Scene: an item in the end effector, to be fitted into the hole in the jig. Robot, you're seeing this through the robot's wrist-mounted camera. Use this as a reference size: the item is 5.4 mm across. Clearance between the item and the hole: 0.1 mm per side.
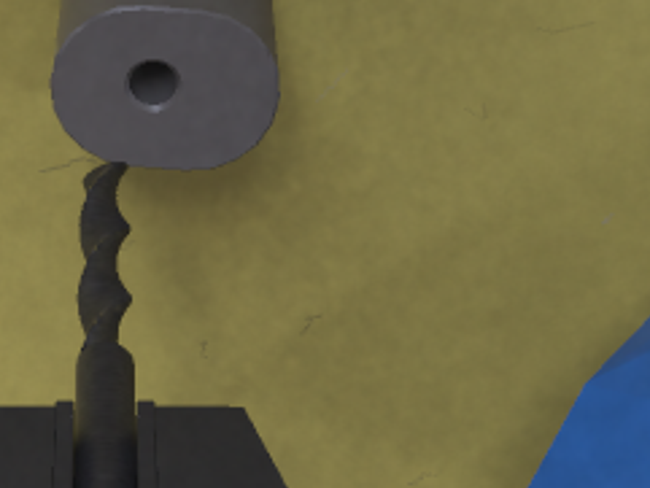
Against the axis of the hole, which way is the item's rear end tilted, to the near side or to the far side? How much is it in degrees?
1 degree to the far side
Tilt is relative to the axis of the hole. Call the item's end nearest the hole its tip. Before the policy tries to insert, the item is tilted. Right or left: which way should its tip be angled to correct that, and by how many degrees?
Right, 2 degrees
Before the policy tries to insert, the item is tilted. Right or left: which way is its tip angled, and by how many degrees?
Left, 2 degrees
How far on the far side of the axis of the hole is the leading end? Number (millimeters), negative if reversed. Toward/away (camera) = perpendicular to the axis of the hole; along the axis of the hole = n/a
-1.2
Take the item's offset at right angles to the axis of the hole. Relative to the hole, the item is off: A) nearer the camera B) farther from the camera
A
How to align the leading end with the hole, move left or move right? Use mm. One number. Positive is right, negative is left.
4.8
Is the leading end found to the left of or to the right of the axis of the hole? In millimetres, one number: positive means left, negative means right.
4.8
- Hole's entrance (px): [153, 85]
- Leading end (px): [105, 174]
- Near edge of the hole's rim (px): [154, 63]
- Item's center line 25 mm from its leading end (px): [105, 299]
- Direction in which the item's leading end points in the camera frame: [0.00, -0.55, 0.83]
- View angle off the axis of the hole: 25 degrees
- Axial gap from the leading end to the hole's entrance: 25.8 mm
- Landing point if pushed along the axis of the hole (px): [112, 73]
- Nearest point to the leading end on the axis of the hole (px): [149, 187]
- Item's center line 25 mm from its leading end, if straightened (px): [96, 293]
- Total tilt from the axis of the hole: 2 degrees
